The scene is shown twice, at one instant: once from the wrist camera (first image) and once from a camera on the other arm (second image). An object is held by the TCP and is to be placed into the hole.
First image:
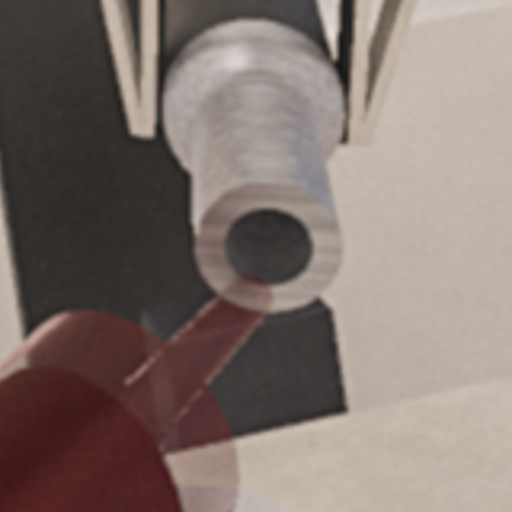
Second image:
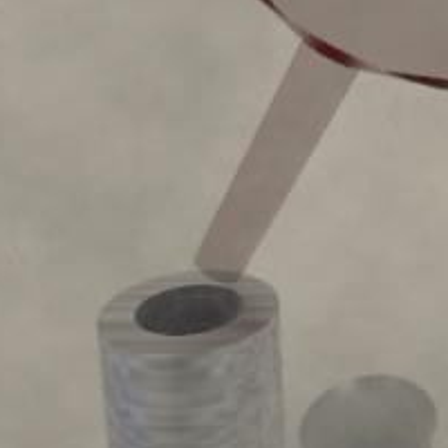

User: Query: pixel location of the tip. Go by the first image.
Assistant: (253, 293)

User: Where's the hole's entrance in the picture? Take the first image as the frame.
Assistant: (268, 247)

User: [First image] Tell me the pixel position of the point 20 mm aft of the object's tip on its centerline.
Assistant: (149, 403)

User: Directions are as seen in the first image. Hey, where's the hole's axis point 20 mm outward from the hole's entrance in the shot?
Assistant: (283, 380)

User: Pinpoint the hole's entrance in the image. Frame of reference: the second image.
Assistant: (189, 308)

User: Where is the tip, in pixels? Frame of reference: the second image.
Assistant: (216, 268)

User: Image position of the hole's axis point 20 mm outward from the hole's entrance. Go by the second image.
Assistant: (173, 65)

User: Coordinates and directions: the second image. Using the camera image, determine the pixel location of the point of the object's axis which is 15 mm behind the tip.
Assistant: (297, 118)

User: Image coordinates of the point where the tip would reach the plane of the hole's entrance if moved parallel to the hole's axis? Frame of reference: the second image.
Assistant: (217, 285)

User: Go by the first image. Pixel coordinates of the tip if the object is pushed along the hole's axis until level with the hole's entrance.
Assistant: (252, 283)

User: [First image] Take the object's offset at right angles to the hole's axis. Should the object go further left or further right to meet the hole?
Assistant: right

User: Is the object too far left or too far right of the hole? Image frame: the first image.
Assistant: left

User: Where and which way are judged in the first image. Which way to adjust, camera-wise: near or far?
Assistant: Near.

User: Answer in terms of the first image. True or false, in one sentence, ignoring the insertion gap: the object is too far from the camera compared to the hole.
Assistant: True, it is too far from the camera.

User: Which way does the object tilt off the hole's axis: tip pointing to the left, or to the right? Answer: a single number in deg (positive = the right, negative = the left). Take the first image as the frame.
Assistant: 28

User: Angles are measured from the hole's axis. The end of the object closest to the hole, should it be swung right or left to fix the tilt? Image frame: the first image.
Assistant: It should be swung left.

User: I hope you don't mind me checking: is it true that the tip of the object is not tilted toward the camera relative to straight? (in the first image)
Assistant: Yes

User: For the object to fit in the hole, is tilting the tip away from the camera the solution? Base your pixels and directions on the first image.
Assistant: No

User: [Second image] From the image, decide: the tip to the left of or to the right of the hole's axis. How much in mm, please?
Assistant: 2.3 mm right

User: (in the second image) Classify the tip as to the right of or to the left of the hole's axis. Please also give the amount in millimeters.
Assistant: 2.3 mm right
